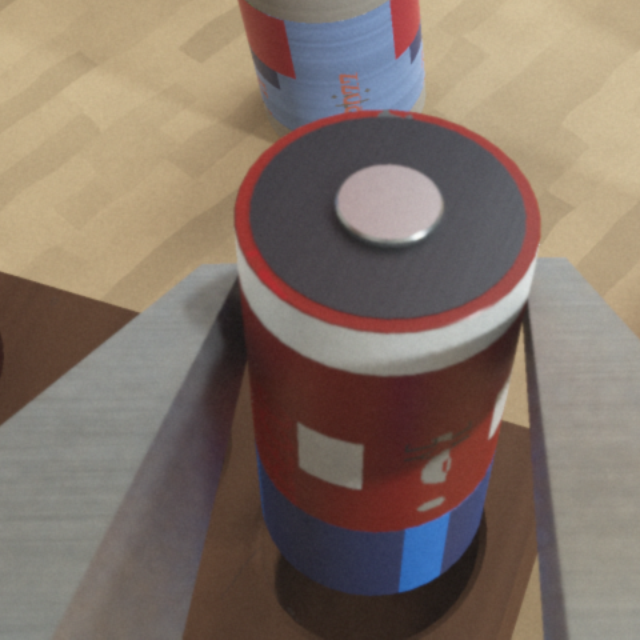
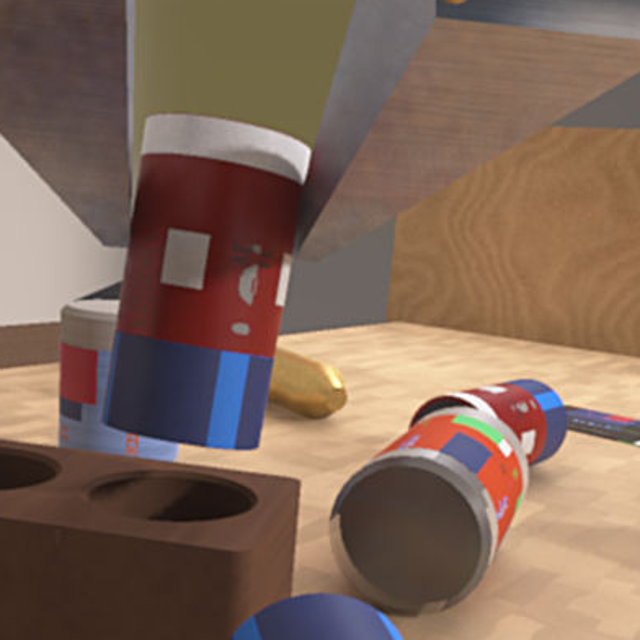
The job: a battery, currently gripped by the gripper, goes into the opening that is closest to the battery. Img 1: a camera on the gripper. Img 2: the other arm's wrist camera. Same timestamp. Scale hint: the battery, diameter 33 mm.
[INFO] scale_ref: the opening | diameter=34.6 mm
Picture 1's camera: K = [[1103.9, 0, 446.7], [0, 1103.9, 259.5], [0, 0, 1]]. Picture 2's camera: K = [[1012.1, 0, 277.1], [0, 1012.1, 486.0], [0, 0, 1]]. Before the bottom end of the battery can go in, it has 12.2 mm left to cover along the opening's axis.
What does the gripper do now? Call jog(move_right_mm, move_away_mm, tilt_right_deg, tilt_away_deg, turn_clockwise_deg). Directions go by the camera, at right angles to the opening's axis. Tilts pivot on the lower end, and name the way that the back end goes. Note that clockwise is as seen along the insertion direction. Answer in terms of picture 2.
jog(-1.6, -1.9, -6, -7, 0)

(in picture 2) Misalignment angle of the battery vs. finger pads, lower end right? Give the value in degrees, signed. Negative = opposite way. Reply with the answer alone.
-6
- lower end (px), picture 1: x=373, y=491
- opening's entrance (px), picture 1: x=369, y=532
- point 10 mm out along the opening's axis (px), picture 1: x=363, y=508
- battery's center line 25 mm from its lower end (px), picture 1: x=378, y=397
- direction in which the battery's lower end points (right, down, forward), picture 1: [-0.08, 0.65, 0.75]
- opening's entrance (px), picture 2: x=170, y=493
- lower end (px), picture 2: x=180, y=435
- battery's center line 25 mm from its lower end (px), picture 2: x=200, y=315
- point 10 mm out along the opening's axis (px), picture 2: x=172, y=447
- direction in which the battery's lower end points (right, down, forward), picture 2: [-0.17, 0.97, 0.14]
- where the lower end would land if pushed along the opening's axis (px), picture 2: x=177, y=491
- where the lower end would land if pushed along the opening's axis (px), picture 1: x=380, y=521

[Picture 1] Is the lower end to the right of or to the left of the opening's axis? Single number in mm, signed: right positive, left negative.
2

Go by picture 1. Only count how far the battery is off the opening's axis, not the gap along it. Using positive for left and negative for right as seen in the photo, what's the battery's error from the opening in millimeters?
-2 mm
